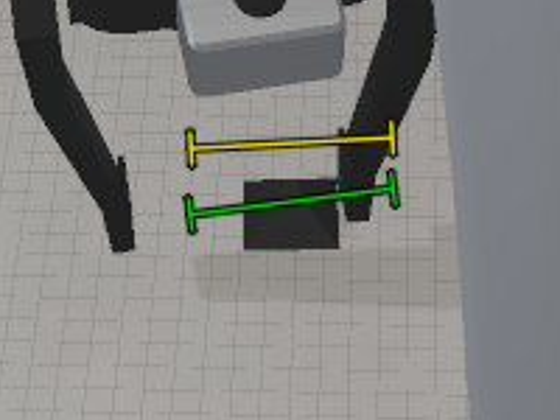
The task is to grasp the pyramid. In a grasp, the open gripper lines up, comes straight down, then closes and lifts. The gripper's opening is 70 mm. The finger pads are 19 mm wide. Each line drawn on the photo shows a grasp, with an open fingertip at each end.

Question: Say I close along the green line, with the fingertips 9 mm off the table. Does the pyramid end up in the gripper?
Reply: No.
